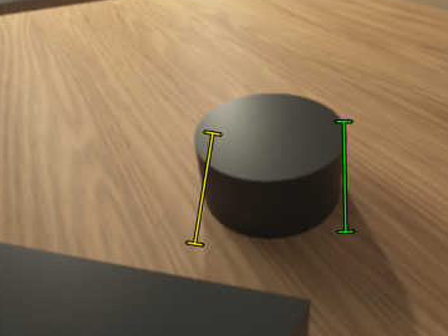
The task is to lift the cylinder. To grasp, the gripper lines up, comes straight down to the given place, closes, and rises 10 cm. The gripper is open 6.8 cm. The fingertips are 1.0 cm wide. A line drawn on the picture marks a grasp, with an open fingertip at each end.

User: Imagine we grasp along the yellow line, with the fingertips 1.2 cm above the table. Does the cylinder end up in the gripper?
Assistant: No
